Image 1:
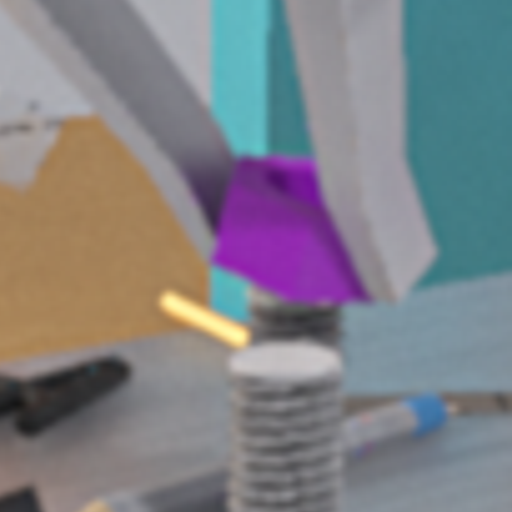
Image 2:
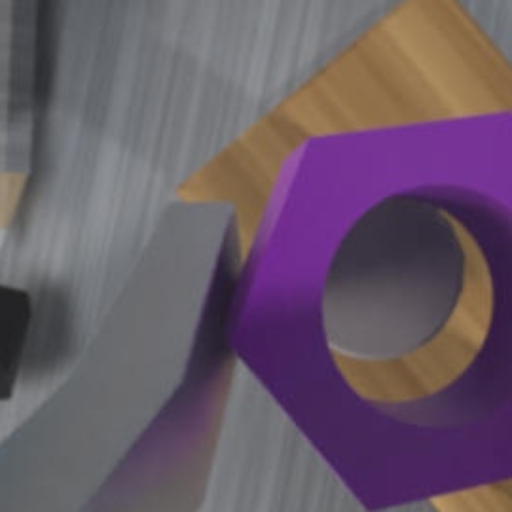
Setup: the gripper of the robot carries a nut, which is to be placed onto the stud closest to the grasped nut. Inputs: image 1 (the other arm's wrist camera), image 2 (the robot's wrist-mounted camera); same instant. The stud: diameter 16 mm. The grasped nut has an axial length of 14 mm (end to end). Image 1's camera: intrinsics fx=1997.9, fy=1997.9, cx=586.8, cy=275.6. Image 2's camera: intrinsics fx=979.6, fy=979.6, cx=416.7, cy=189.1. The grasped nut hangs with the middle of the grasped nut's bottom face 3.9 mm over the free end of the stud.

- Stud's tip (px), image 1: (295, 288)
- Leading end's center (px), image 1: (296, 268)
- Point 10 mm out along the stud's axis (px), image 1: (296, 226)
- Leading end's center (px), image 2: (396, 299)
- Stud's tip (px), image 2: (375, 272)
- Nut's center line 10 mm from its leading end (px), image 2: (428, 302)
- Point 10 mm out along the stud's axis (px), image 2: (369, 278)
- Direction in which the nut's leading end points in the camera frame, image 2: [-0.26, 0.08, 0.96]
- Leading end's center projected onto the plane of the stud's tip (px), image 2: (397, 295)
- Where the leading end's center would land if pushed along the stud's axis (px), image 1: (296, 293)

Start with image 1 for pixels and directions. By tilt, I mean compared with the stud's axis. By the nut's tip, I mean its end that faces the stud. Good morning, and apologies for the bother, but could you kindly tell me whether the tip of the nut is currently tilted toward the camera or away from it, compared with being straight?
Away

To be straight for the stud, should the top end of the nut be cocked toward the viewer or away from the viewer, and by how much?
Away from the viewer, 8°

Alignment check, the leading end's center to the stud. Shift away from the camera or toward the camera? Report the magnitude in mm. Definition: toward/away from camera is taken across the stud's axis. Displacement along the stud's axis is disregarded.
Away, 2.8 mm

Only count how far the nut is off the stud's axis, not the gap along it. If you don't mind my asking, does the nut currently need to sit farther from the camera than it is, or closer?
farther

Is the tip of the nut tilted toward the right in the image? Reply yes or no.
no

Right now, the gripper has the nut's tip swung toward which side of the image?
Left

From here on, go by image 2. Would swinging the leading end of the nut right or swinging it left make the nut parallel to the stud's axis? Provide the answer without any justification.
Right

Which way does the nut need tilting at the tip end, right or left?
Right
